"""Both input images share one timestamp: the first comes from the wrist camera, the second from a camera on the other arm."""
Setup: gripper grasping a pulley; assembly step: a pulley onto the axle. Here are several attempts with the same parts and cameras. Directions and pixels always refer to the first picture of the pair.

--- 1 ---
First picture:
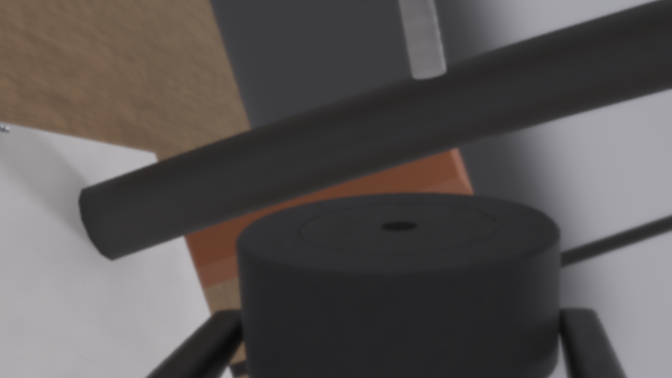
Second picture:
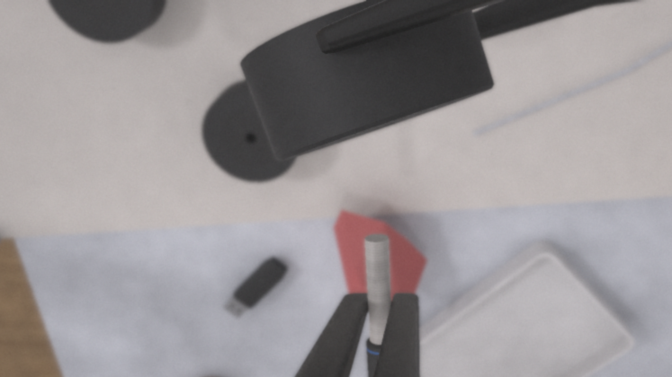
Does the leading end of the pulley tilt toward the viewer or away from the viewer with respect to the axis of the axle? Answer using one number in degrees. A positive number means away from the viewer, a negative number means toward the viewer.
-19
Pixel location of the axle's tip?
(429, 73)

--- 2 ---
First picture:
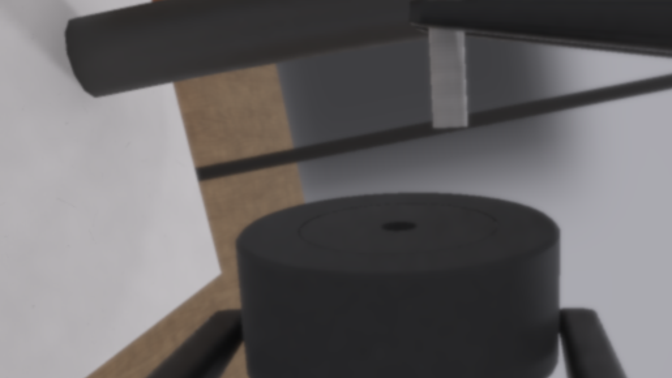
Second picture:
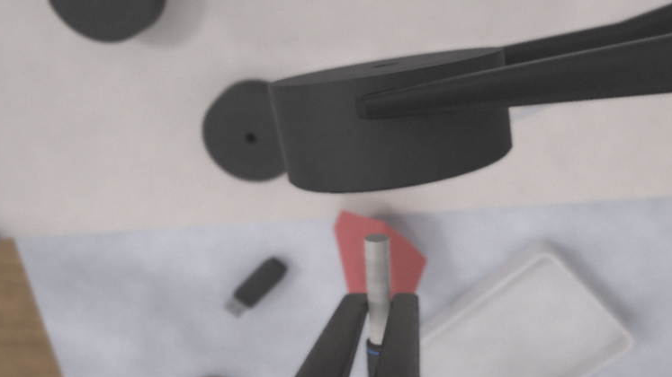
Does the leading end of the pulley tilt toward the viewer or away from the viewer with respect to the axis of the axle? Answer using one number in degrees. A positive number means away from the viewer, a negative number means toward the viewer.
-7
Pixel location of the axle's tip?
(450, 126)

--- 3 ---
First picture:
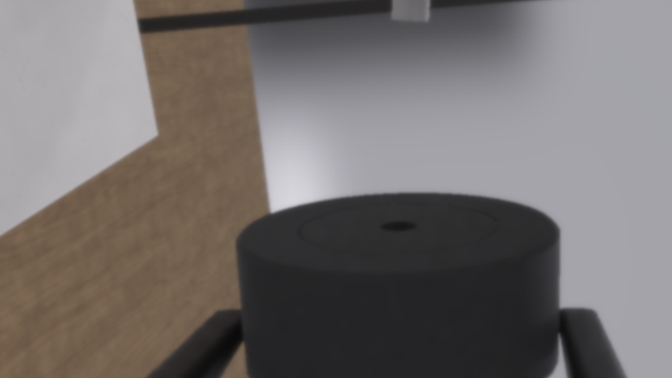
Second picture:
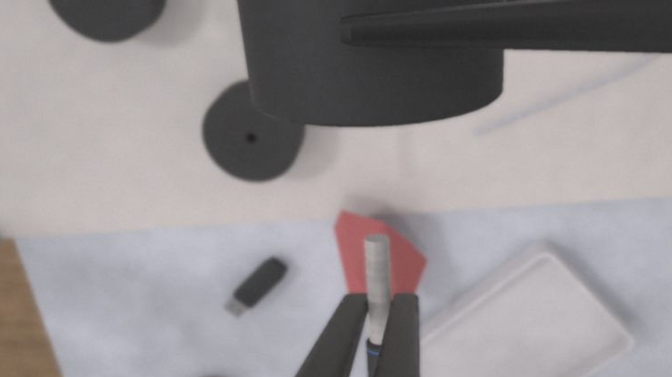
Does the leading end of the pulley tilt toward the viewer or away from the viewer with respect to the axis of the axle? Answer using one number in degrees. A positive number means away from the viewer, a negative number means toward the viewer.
0
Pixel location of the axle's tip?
(410, 20)

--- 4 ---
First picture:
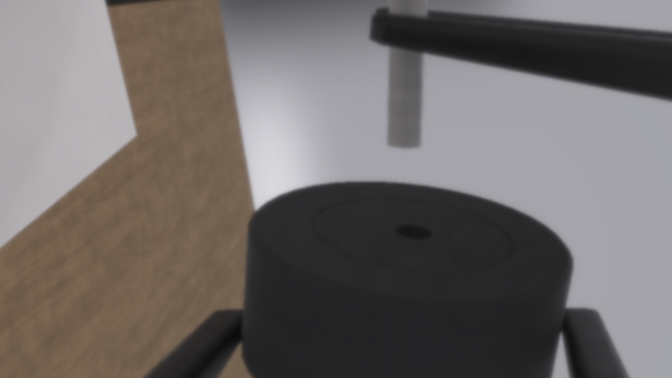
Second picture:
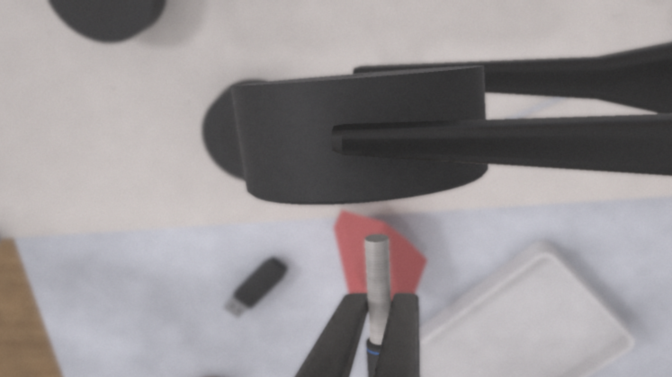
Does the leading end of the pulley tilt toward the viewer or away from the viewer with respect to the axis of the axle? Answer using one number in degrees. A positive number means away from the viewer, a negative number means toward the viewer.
-3
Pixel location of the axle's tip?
(404, 144)

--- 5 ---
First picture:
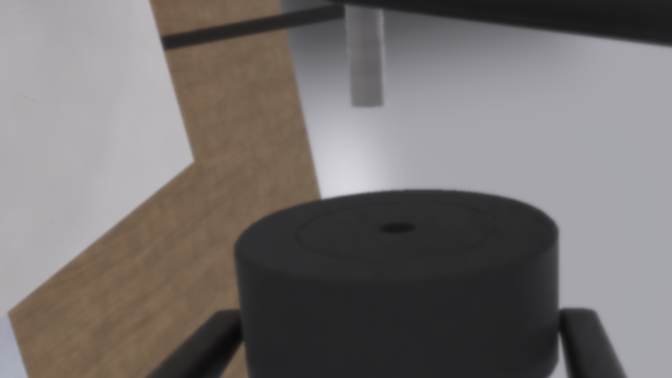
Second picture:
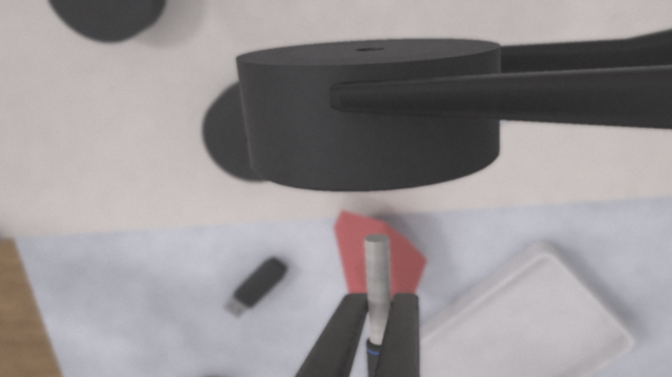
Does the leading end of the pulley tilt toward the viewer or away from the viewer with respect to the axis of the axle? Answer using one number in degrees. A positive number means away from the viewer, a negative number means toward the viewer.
-1
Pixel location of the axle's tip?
(368, 105)

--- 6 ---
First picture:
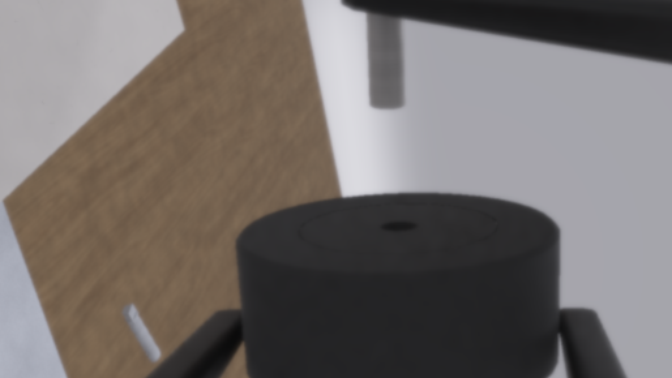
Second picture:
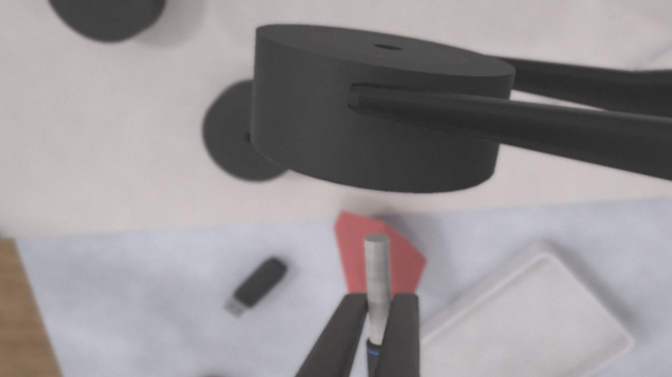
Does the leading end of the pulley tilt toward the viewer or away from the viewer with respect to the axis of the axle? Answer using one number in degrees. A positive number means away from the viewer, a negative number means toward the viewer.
10
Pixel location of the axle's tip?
(387, 104)
